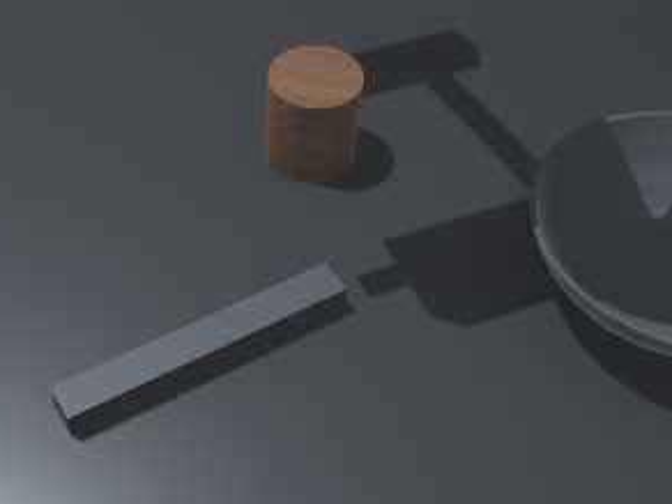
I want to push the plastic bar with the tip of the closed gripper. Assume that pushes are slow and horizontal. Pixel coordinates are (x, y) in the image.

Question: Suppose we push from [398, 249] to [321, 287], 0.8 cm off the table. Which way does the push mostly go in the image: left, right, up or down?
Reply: left

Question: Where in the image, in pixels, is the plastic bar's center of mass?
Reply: [203, 346]

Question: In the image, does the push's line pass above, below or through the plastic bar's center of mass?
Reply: Through it

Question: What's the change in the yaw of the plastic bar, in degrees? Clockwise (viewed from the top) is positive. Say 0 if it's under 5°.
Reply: 0
